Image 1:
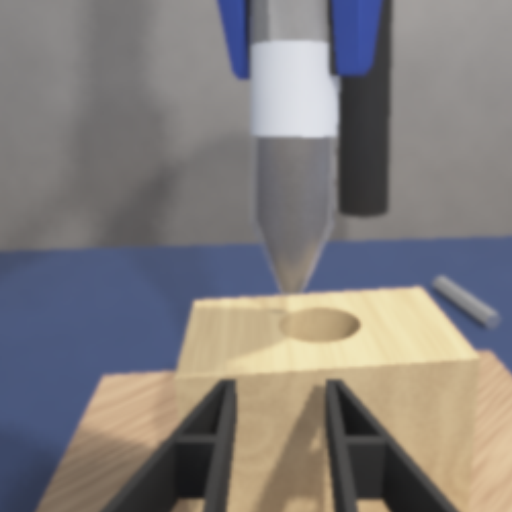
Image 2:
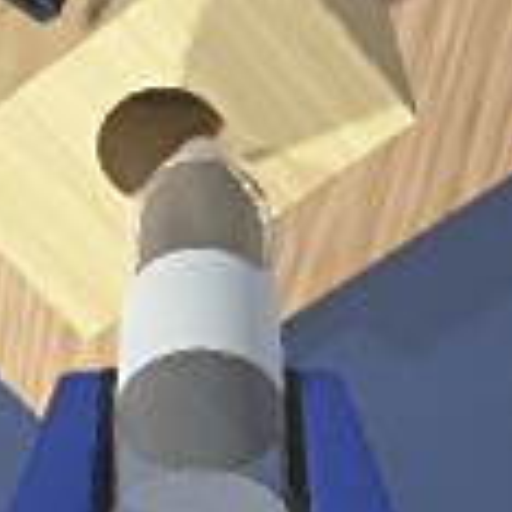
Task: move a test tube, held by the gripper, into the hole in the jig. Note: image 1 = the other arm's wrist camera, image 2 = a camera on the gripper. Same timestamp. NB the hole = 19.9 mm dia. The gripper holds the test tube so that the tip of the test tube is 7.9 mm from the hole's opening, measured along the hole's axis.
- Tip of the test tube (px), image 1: [291, 294]
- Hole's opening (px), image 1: [319, 323]
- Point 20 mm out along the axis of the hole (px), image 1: [318, 244]
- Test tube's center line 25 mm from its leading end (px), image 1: [293, 188]
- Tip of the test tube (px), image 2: [200, 151]
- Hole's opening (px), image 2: [163, 147]
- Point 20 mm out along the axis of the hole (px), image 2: [160, 215]
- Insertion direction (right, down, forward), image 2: [0.00, -0.48, 0.88]
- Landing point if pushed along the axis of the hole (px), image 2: [200, 126]
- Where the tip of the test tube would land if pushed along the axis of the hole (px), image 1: [292, 324]
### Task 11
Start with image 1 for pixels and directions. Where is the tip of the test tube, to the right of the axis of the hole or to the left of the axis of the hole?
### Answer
Left
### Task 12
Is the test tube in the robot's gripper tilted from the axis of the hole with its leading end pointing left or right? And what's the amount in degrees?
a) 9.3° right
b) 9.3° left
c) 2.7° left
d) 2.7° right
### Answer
c
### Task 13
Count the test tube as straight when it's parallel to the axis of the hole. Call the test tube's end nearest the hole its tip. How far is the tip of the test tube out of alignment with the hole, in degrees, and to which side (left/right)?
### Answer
2.7 degrees, left
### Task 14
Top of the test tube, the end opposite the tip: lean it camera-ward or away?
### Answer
Camera-ward
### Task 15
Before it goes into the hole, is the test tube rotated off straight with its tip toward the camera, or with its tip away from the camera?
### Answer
It's rotated with its tip toward the camera.
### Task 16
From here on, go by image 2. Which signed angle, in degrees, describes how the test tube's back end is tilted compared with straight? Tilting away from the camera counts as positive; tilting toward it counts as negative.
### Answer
+4.8°
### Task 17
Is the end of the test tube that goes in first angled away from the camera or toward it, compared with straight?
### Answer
toward
